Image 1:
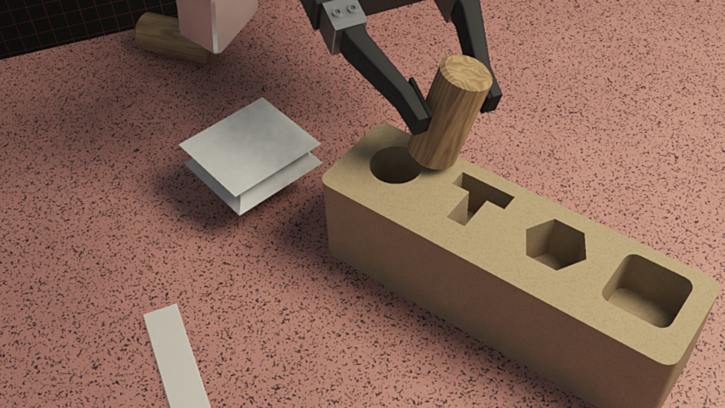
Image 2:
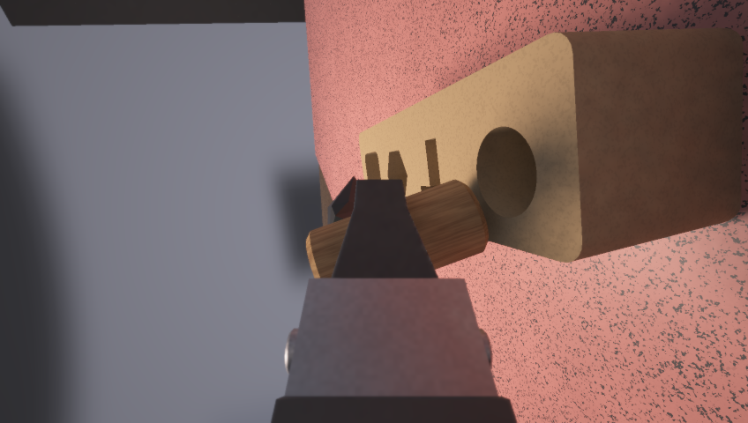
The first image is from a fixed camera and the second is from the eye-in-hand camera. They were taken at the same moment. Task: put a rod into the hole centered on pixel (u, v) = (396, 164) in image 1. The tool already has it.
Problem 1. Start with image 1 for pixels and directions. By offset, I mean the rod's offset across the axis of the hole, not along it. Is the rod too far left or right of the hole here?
right
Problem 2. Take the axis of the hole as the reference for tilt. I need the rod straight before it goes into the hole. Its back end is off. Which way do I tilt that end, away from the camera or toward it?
Toward the camera.
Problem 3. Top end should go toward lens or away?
toward
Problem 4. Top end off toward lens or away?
away
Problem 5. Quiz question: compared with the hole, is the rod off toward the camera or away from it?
Away from it
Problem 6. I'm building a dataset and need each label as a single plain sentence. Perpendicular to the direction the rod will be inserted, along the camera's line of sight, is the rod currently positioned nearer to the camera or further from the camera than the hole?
It is positioned further from the camera.
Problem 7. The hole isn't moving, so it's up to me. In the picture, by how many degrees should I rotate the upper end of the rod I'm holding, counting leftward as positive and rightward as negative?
17°
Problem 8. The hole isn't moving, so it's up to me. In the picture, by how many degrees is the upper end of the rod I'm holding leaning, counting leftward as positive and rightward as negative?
-17°
